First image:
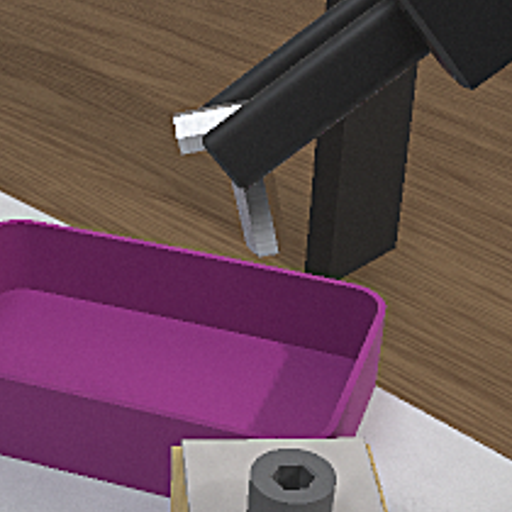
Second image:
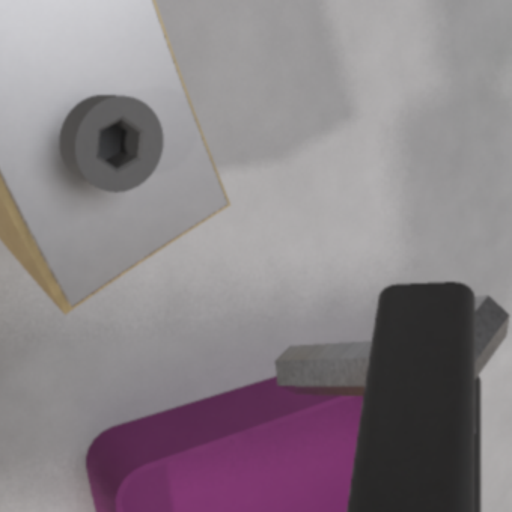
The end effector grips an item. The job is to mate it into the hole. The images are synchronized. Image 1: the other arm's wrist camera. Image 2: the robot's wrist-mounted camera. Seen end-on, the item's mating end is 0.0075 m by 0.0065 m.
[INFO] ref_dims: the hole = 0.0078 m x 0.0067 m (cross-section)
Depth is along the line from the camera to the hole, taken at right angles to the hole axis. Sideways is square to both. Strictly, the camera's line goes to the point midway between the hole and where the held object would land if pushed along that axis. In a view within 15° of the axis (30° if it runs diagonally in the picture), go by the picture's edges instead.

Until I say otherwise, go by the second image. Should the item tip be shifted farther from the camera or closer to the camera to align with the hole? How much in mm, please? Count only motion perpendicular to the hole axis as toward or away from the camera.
closer, 31.3 mm

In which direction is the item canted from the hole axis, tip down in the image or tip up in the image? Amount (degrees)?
down, 20°

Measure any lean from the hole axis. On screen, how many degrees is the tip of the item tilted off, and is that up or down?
20°, down

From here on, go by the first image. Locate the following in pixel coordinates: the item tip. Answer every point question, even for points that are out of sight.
(267, 244)

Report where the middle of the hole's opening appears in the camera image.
(293, 475)

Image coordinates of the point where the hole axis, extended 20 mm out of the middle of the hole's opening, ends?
(303, 381)

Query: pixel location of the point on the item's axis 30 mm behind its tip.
(240, 124)

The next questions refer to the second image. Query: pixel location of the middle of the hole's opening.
(120, 144)

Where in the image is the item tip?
(291, 370)

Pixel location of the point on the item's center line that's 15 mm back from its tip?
(358, 369)

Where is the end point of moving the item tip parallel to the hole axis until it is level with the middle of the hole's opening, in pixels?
(213, 320)

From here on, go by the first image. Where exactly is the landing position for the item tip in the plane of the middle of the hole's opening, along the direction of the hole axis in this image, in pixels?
(258, 356)
